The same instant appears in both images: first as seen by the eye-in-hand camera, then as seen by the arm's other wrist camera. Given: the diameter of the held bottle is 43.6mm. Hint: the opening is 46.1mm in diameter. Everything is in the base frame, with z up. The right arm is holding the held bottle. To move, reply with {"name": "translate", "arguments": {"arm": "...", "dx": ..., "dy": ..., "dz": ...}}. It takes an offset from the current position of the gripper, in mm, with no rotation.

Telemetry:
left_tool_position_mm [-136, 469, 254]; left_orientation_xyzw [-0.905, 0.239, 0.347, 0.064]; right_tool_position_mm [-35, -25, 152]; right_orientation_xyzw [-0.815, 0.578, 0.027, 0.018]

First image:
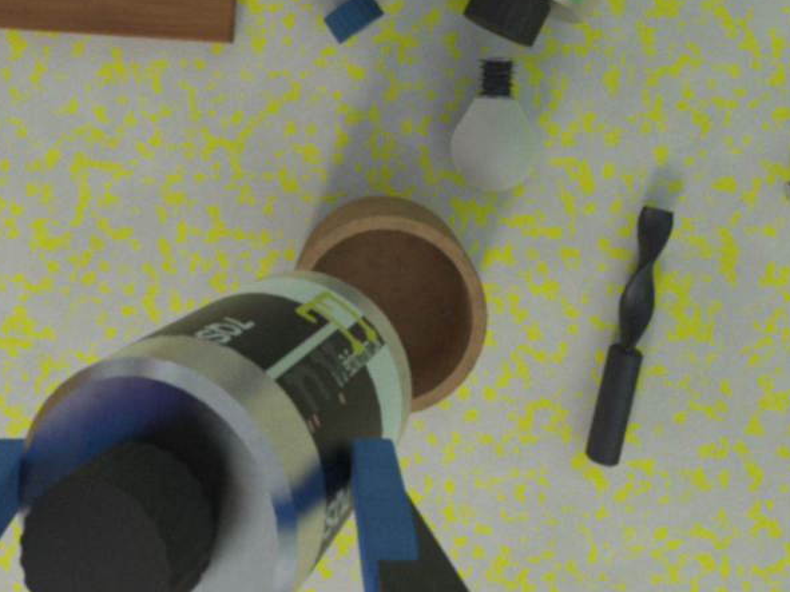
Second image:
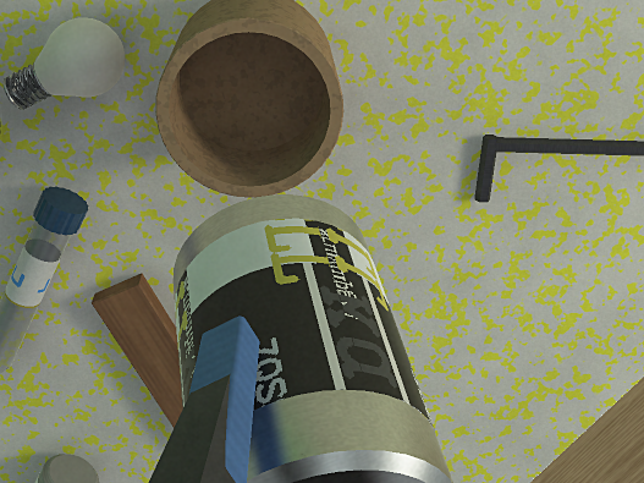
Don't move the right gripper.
{"name": "translate", "arguments": {"arm": "right", "dx": 0, "dy": 0, "dz": 0}}
